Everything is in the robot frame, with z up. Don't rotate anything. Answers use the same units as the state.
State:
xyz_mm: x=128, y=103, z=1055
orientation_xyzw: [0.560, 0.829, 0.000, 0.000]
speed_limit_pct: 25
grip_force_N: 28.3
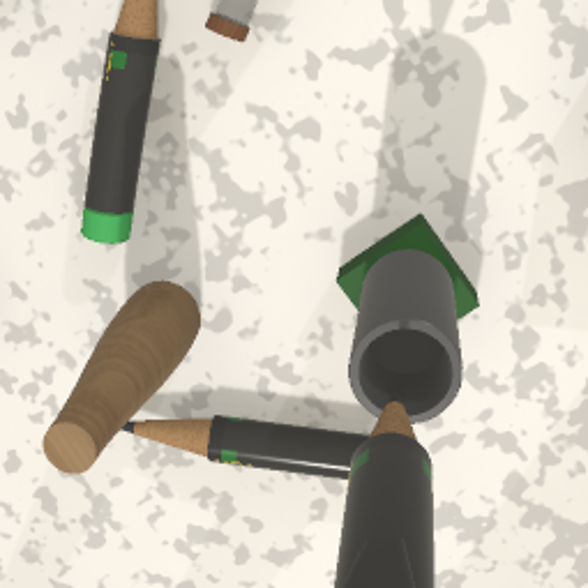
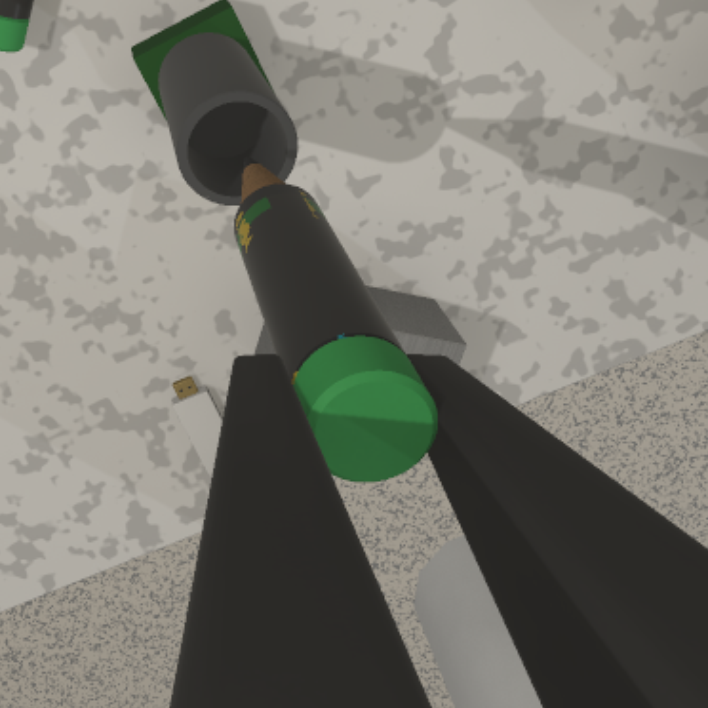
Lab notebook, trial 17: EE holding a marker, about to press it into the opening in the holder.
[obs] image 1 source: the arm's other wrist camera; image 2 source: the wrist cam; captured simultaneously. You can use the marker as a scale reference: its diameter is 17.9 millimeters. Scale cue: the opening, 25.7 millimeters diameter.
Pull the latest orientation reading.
[0.560, 0.829, 0.000, 0.000]

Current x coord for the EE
128
